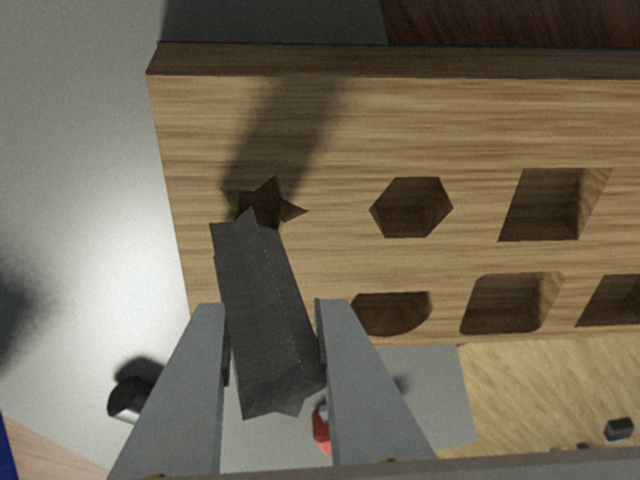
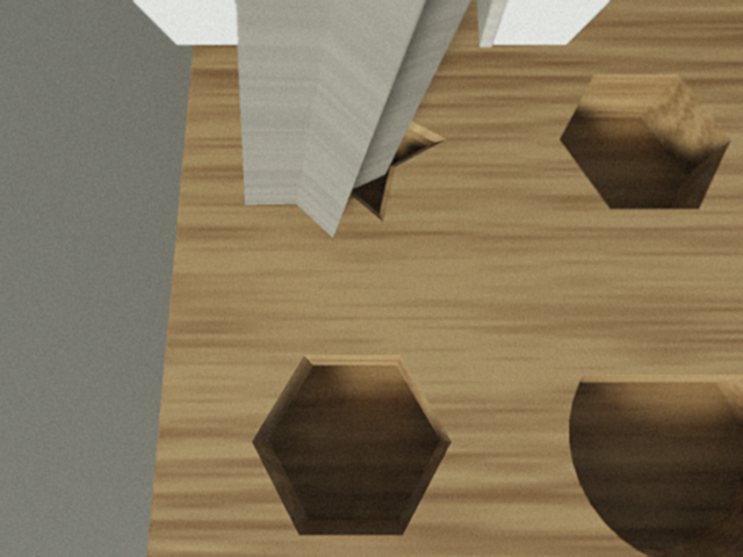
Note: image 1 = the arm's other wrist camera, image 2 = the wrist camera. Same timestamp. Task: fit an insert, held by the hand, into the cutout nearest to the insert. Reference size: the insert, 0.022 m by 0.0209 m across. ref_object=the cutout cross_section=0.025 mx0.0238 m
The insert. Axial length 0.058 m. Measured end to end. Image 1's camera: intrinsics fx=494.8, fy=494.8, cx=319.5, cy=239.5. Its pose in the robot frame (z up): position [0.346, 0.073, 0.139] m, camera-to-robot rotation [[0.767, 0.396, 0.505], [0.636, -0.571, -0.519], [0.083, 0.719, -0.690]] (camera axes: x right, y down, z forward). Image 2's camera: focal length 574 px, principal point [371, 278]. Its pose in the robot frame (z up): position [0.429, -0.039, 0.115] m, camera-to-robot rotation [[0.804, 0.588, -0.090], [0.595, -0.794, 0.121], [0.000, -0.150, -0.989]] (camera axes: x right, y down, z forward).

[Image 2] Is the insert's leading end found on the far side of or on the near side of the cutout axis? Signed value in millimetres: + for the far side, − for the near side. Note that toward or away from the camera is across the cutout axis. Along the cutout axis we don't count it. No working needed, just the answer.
-5.7
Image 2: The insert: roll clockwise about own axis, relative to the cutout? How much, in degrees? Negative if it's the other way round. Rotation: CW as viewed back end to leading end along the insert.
0
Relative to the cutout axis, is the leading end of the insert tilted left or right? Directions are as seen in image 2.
Left
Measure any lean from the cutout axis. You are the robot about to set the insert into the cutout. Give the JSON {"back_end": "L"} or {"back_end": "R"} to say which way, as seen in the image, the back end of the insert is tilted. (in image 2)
{"back_end": "R"}
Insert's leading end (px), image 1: [241, 236]
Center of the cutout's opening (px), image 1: [262, 211]
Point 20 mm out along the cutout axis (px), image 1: [262, 254]
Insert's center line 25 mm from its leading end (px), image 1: [256, 292]
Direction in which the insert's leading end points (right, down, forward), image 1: [-0.28, -0.62, 0.74]
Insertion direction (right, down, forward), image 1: [-0.09, -0.64, 0.76]
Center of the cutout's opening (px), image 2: [354, 139]
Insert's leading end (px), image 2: [310, 167]
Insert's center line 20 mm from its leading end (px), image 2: [325, 93]
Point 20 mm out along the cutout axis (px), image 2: [349, 62]
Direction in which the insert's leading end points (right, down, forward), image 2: [-0.19, 0.26, 0.95]
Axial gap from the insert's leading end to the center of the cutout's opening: 3.6 mm
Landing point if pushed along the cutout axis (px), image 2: [313, 177]
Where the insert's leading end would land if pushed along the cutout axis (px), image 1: [242, 228]
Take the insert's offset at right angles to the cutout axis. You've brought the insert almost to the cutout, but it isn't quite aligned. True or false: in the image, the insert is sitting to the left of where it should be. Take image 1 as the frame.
True
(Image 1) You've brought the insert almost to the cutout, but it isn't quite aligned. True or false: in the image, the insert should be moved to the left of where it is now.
False
